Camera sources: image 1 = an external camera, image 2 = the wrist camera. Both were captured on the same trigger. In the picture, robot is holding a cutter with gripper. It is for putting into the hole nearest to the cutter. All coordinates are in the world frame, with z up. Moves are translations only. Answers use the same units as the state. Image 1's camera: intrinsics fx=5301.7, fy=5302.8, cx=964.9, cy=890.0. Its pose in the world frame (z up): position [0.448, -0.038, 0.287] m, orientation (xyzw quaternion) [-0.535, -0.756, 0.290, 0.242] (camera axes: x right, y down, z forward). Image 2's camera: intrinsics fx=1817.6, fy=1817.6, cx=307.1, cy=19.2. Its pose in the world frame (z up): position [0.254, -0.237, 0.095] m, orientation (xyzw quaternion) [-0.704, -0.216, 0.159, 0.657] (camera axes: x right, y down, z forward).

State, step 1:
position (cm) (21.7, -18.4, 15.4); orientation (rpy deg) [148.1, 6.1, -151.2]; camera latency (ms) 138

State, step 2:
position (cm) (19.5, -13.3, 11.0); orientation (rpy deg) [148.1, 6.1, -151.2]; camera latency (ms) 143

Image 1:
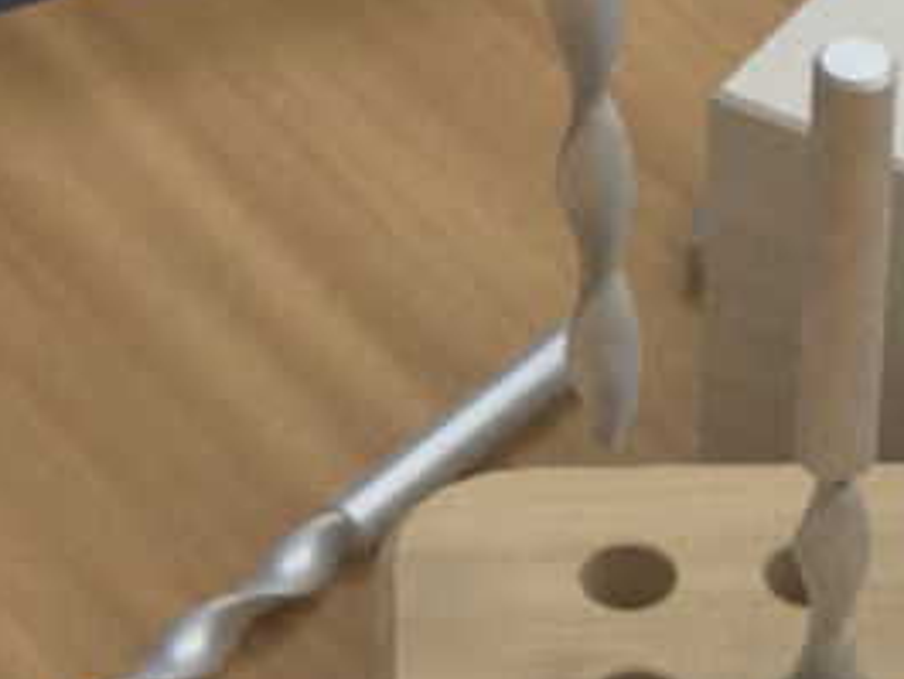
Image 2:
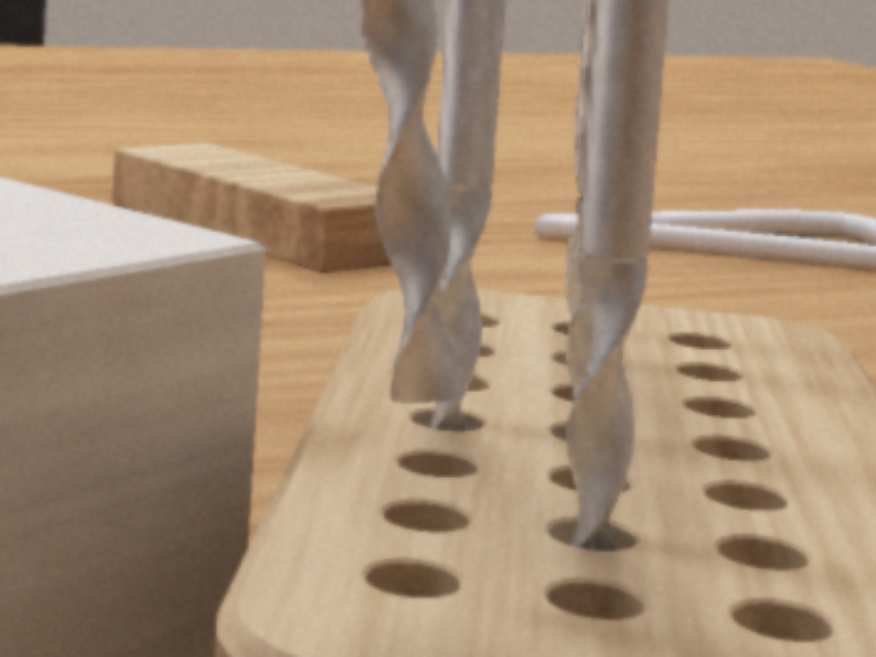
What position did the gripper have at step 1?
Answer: (21.7, -18.4, 15.4)

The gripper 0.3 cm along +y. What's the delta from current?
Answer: (0.0, 0.3, 0.0)

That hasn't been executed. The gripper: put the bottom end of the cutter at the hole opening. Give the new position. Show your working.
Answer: Now at (19.5, -13.3, 11.0)
Move by (-0.1, 0.1, -1.3)
x: 19.5 - 0.1 = 19.4
y: -13.3 + 0.1 = -13.2
z: 11.0 - 1.3 = 9.7
Final answer: (19.4, -13.2, 9.7)
